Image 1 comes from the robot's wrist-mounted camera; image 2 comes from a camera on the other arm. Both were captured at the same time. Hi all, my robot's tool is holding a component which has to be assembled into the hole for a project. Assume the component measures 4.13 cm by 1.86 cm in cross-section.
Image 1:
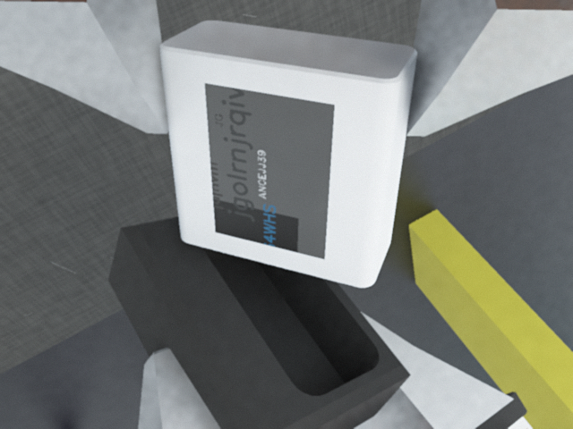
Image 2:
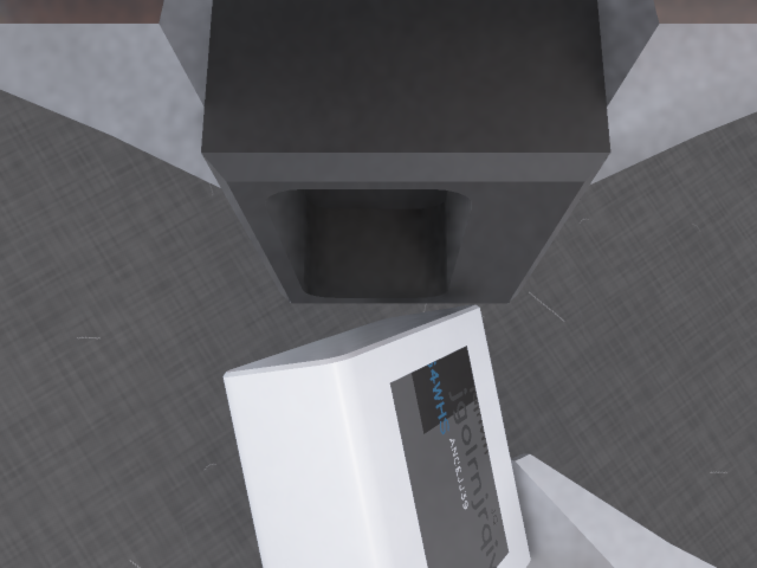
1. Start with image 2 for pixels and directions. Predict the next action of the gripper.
Swing the component's rear end 12° left and 17° towards the camera, pivoting on its leading end. Twist it 32° clockwise, as seen from its rear end. Shift the component 7.0 mm towards the camera. Then guide it straight in.

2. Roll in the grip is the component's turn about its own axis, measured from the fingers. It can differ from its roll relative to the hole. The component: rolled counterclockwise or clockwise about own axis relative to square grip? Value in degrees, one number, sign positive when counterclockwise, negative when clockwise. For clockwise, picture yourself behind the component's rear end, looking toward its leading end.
-22
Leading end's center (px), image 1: (285, 239)
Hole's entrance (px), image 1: (285, 293)
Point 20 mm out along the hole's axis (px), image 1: (321, 227)
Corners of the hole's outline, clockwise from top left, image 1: (189, 228), (270, 211), (387, 361), (306, 403)
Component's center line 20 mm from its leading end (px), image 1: (287, 155)
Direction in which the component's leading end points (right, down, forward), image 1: [-0.02, 0.83, 0.55]
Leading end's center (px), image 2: (366, 333)
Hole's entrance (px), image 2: (372, 255)
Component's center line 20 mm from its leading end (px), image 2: (395, 475)
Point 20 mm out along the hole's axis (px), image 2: (371, 408)
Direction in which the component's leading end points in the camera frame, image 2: [-0.20, -0.98, -0.02]
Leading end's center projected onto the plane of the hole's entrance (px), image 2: (366, 270)
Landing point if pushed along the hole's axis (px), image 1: (271, 268)

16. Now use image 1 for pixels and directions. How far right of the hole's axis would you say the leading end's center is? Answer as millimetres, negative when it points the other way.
-5.2

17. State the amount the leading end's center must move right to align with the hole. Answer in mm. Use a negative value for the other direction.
5.2
